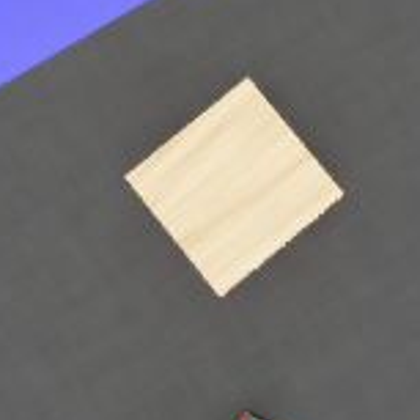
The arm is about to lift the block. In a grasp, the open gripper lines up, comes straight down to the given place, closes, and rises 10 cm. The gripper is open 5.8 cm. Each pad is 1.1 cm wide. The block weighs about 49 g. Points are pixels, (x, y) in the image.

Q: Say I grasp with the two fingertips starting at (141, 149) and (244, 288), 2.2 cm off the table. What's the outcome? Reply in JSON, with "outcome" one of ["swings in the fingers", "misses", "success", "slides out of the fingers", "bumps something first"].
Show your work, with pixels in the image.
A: Way in: clear.
The fingers overlap it by 1.0 cm from their tips.
Width at the pads: 4.9 cm
Once gripped, the pads press on it head-on.
Weight: about 49 g
Center of mass: (235, 188), 1.8 cm horizontally from the middle of where it's gripped
The pads can hold that.
Answer: {"outcome": "success"}
